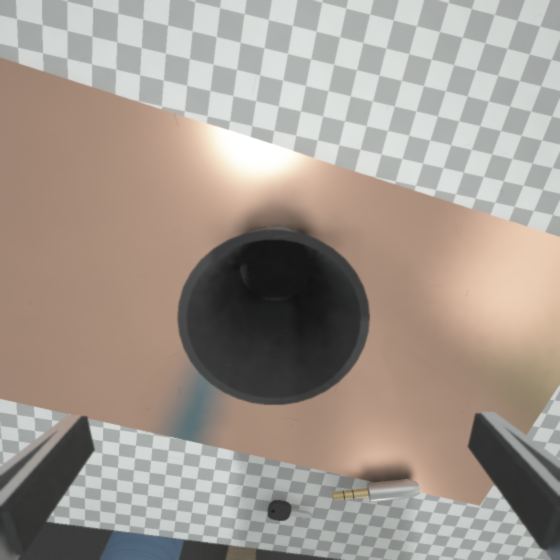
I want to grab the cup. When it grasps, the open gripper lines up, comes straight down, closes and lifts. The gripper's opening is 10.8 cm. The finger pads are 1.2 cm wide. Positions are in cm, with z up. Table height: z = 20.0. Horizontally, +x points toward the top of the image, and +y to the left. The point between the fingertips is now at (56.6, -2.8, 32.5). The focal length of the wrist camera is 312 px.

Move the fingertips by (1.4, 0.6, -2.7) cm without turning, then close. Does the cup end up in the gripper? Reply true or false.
false
